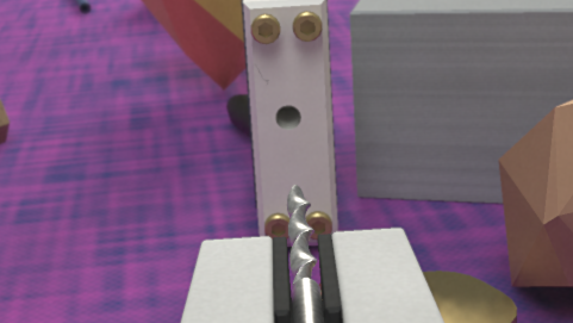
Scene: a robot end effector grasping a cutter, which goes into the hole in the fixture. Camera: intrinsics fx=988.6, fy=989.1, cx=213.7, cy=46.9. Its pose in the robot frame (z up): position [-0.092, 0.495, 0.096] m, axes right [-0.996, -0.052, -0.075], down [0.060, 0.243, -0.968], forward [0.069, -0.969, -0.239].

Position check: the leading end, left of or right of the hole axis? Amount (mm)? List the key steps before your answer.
Leading end at (298, 195), hole at (288, 117)
Gap along the axis ≈ 42.3 mm
Pushed straight in, it lands at (292, 116)
Its miss has a component of 3.9 px right
Scale that way ≈ 4.81 px/mm
Offset = 3.9 / 4.81 = 0.8 mm
Answer: Right, 0.8 mm
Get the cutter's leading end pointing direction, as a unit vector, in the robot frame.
[0.00, -1.00, 0.01]
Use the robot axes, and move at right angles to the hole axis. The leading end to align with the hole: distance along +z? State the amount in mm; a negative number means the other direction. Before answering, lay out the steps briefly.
Move right ≈ -0.8 mm, along [-1.00, 0.00, 0.01]
Move farther from the camera ≈ 0.2 mm, along [-0.01, 0.00, -1.00]
z: -0.8 × 0.01 + 0.2 × -1.0 = -0.2 mm
Answer: -0.2
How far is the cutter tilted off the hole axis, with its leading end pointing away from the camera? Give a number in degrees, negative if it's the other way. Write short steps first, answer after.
If it were straight, the cutter would be seen about 23° from end-on
It's seen about 23° from end-on
Its tail end leans 23 - 23 = 0°
Answer: 0
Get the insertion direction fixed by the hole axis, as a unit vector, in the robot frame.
[0.00, -1.00, 0.00]
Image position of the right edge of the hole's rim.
(301, 116)
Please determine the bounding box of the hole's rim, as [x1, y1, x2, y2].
[275, 105, 301, 129]
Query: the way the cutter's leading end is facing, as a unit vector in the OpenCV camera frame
[0.05, -0.25, 0.97]
